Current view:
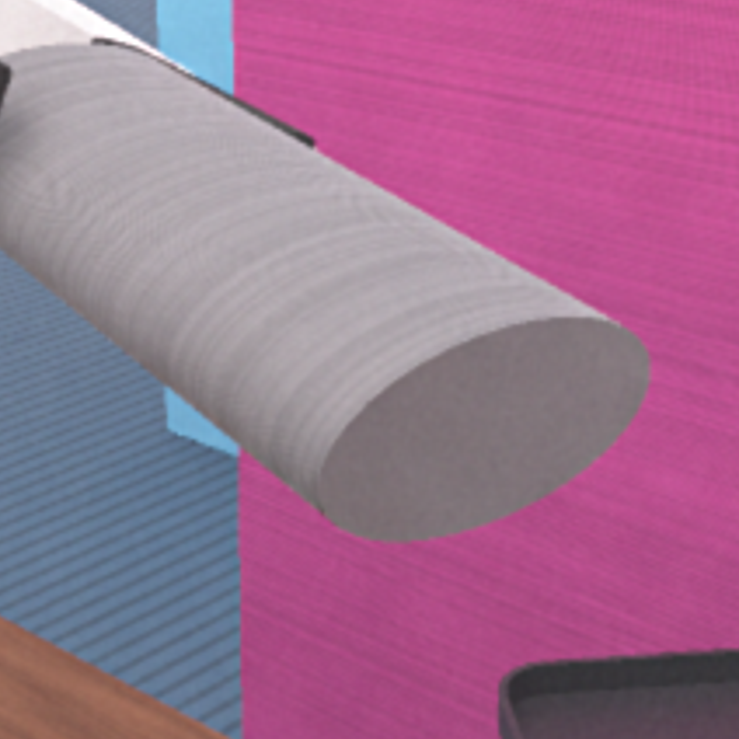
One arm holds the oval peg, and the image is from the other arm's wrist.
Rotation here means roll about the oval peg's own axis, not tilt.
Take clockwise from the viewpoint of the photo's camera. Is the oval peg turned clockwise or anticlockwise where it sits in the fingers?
Anticlockwise
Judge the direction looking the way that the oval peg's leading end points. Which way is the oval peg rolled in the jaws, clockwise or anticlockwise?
Clockwise
